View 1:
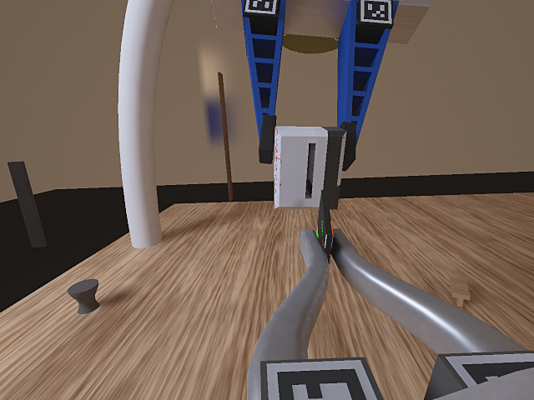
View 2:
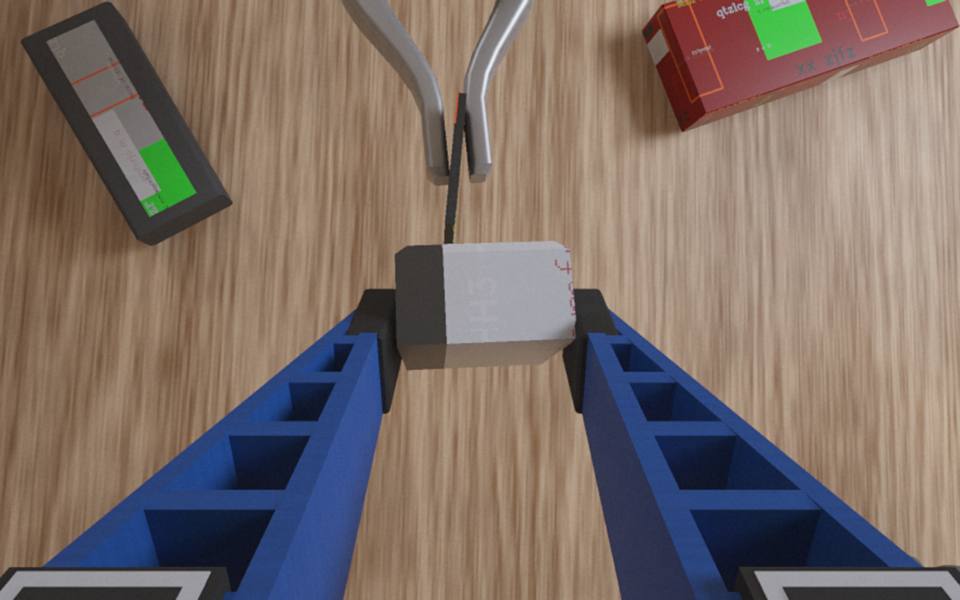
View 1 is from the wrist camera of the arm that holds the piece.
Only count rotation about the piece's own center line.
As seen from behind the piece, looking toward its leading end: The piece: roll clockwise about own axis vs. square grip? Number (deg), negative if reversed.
-1
